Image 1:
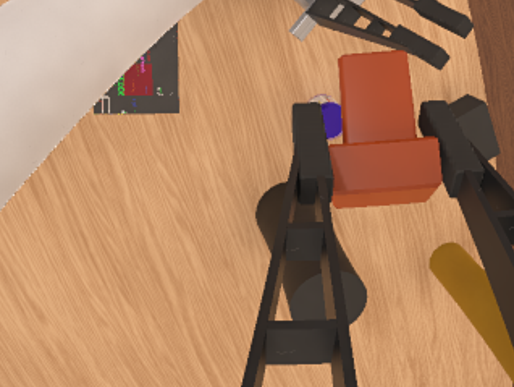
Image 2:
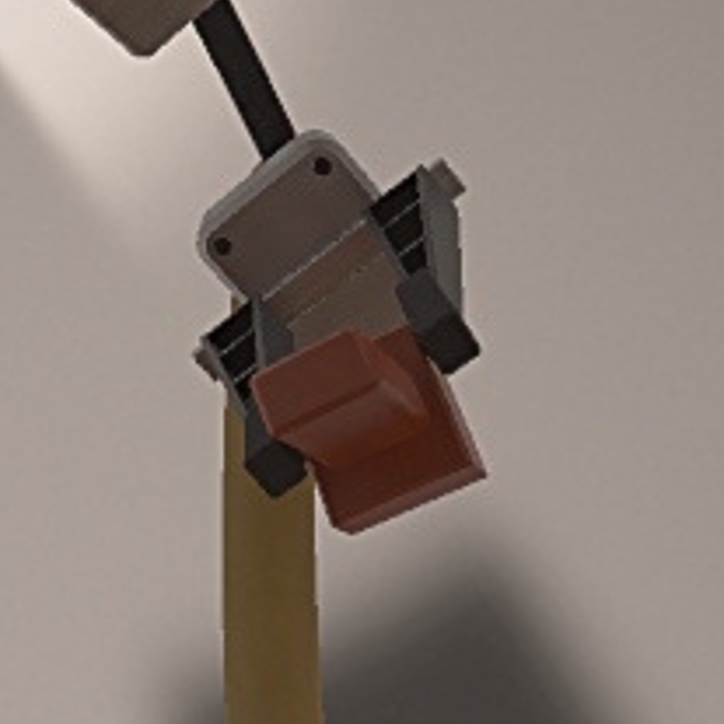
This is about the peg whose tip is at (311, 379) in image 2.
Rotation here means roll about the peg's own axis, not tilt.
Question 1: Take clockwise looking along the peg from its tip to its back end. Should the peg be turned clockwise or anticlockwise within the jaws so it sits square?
anticlockwise
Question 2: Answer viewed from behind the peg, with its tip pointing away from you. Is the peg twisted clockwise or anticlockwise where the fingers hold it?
anticlockwise
